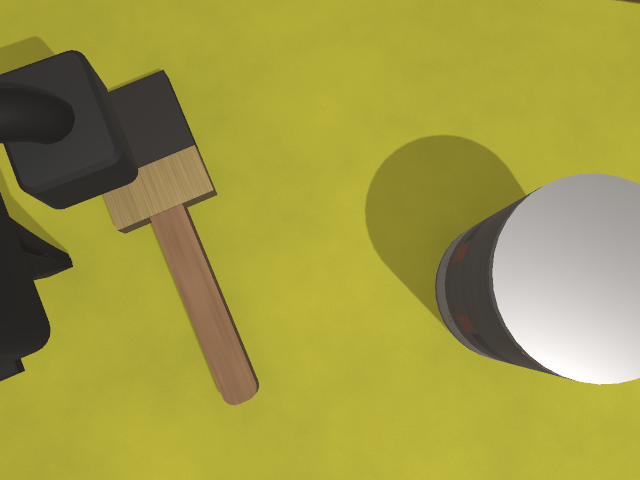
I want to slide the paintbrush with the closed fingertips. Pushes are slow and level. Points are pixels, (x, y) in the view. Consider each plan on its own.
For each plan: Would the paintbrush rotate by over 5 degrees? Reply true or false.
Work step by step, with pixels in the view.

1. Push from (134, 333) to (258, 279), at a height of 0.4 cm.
Center of mass: (166, 207)
Looking along the push, its line passes 5.4 cm right of the center of mass.
Pushing on the right turns it counterclockwise.
Answer: true

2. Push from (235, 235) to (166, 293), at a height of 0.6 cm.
Center of mass: (166, 207)
Looking along the push, its line passes 3.5 cm left of the center of mass.
Pushing on the left turns it clockwise.
Answer: true

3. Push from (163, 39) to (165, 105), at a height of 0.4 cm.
Center of mass: (166, 207)
The line of the push goes through the center of mass.
That leaves almost no lever to turn it.
Answer: false

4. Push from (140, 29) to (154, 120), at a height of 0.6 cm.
Center of mass: (166, 207)
Looking along the push, its line passes 0.1 cm left of the center of mass.
That leaves almost no lever to turn it.
Answer: false

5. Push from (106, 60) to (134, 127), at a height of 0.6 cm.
Center of mass: (166, 207)
The line of the push goes through the center of mass.
That leaves almost no lever to turn it.
Answer: false
